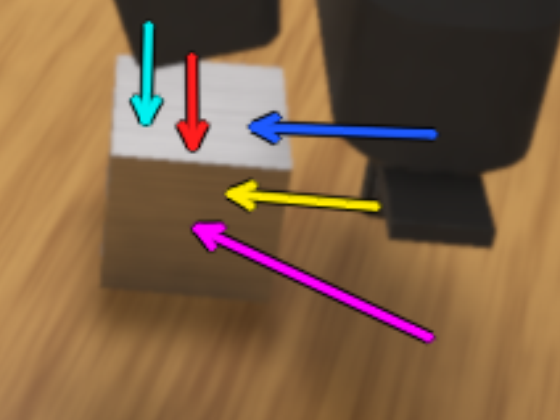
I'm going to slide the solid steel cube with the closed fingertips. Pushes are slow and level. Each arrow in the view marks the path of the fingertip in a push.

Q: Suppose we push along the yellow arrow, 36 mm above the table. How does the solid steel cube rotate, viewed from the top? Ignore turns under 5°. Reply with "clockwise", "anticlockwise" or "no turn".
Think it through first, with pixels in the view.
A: The push goes from (376, 206) to (230, 193).
In the view, it goes mostly left.
The center of mass is at (191, 176). Projected to the push's height, it's at (196, 144).
The push's line passes below the center of mass.
Pushing left, below the center of mass, turns it clockwise.
Answer: clockwise
